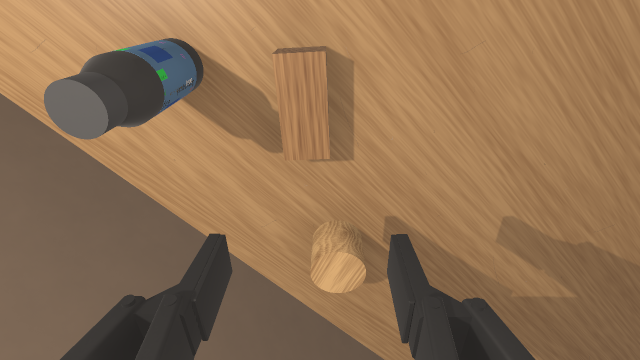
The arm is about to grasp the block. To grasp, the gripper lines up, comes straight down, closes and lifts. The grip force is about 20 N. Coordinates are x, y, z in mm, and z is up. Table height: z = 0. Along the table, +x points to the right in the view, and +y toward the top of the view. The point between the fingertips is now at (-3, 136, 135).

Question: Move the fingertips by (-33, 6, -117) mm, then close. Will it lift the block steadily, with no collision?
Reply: No.
